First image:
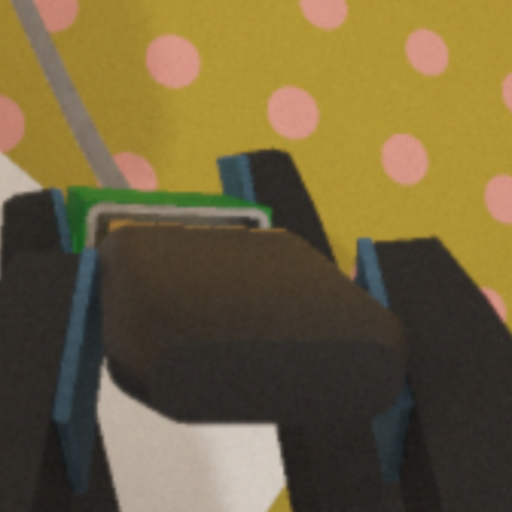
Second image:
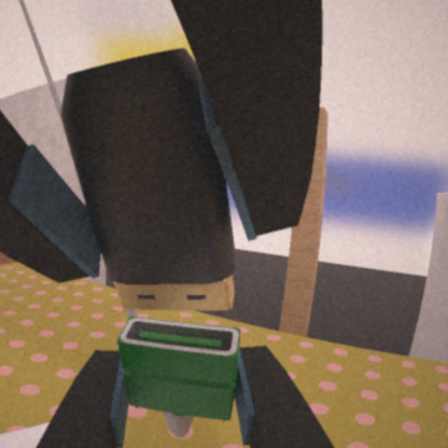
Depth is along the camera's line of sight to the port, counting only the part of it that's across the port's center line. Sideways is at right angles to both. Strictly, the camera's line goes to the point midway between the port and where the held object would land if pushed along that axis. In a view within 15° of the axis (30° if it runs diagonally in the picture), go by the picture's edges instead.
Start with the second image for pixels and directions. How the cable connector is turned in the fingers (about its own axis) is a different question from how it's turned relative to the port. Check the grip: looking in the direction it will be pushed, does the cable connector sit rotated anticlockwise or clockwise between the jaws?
It sits rotated clockwise between the jaws.
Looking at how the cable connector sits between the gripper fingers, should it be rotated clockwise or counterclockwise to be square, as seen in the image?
Counterclockwise
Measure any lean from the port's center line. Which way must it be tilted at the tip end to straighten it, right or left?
left
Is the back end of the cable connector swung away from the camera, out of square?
No
